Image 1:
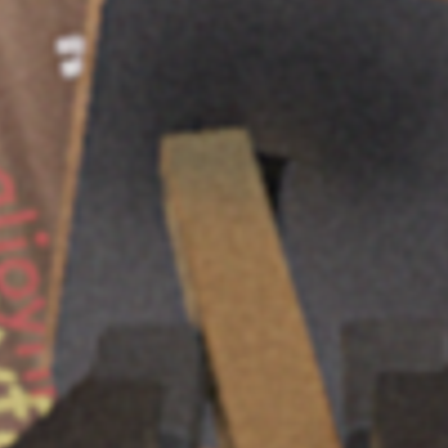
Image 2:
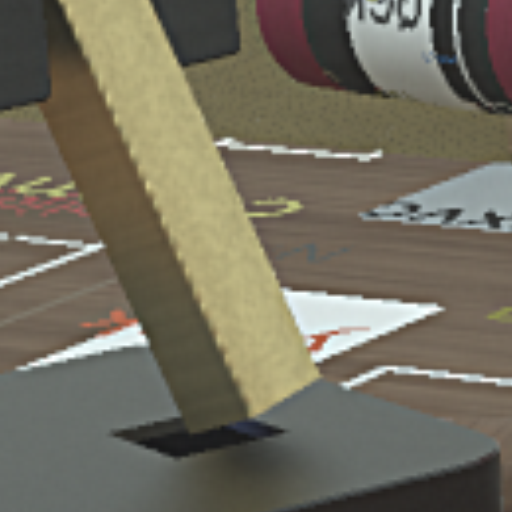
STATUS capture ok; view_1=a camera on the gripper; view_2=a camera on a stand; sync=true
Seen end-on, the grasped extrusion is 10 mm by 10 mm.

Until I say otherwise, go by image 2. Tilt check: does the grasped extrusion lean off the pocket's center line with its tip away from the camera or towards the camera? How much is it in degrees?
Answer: towards, 7°
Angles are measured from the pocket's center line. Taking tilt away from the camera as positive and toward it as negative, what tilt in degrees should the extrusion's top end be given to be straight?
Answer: -7°
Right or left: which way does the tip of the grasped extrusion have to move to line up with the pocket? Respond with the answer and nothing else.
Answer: left
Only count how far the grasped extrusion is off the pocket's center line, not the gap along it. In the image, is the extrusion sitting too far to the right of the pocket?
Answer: Yes
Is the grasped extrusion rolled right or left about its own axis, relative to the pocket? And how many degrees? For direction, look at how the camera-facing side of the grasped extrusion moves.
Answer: right, 13°
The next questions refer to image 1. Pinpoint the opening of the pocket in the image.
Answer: (236, 199)
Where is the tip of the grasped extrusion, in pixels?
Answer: (204, 169)
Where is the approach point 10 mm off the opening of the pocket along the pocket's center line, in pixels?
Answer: (232, 224)
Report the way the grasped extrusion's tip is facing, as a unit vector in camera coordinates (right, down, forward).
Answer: [-0.20, -0.66, 0.73]
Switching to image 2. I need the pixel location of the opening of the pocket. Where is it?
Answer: (197, 432)
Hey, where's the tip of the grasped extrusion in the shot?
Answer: (255, 405)
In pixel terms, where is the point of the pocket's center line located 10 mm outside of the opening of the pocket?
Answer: (190, 329)
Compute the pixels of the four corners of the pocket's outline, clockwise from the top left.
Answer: (122, 433), (215, 411), (273, 432), (179, 454)
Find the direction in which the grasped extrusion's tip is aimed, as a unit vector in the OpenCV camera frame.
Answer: [0.40, 0.90, 0.14]
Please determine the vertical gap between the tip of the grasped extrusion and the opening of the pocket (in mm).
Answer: 2.5 mm
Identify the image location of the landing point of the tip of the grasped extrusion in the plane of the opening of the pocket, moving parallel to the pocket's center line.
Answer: (257, 431)
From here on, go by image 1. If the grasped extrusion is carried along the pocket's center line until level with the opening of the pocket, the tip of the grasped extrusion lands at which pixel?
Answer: (205, 164)
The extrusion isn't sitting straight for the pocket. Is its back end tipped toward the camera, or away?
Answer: Away
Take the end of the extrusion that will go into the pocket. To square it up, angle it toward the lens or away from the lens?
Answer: Away from the lens
